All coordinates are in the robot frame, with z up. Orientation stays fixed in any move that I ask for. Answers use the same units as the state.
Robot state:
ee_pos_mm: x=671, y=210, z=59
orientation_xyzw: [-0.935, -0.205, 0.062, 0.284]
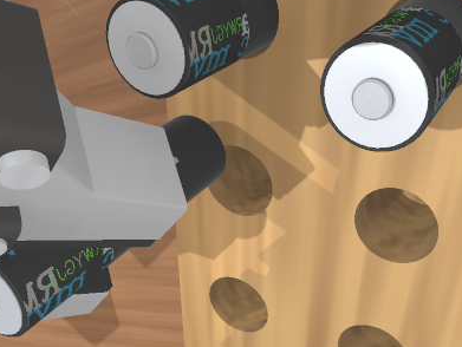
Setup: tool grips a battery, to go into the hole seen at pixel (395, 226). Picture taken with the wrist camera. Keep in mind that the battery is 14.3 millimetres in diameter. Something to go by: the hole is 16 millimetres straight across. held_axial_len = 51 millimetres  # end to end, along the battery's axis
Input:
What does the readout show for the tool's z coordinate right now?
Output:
59

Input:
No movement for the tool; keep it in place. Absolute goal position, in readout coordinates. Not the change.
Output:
x=671, y=210, z=59
